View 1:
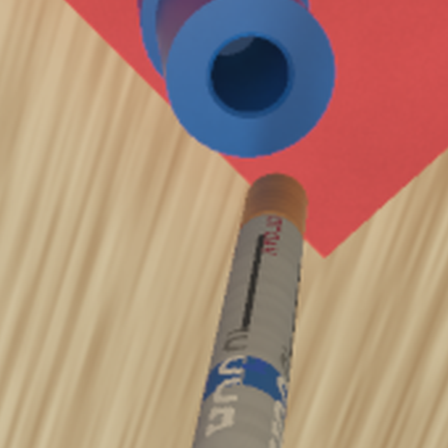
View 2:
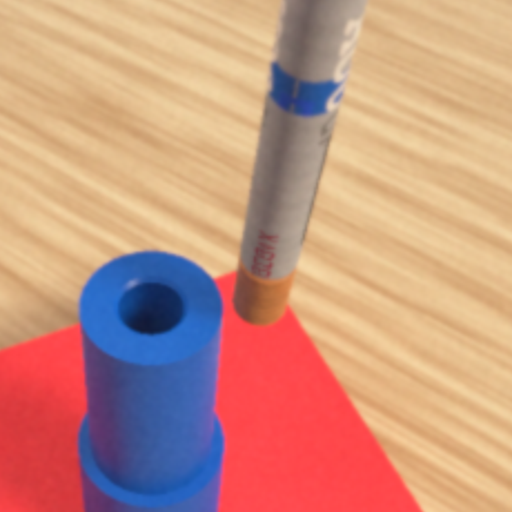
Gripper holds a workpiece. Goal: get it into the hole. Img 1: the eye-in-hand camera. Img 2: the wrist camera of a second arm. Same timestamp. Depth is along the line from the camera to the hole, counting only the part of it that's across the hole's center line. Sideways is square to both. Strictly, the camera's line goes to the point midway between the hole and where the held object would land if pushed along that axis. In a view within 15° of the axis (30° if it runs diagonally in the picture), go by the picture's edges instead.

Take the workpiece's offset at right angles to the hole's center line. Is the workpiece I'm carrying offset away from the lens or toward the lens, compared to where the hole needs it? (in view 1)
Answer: It's offset away from the lens.
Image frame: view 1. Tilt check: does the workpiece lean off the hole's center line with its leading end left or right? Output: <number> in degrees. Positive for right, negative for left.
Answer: 11
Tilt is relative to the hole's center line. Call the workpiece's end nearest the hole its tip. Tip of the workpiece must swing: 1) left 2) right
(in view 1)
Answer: 1
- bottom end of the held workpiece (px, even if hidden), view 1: (277, 198)
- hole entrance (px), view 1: (250, 75)
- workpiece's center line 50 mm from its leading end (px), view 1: (240, 424)
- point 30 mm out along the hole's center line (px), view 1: (282, 145)
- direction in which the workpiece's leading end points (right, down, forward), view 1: [0.17, -0.38, 0.91]
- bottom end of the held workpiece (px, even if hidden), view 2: (258, 305)
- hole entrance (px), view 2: (150, 305)
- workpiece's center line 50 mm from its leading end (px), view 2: (313, 49)
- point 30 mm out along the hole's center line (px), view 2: (150, 140)
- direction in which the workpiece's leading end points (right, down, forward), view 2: [0.02, 0.49, 0.87]
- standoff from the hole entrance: 3 mm
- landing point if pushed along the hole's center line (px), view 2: (256, 317)
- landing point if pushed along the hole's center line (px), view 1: (274, 191)
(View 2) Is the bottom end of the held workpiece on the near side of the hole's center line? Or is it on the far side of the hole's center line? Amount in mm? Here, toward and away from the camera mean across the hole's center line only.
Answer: near side, 1 mm
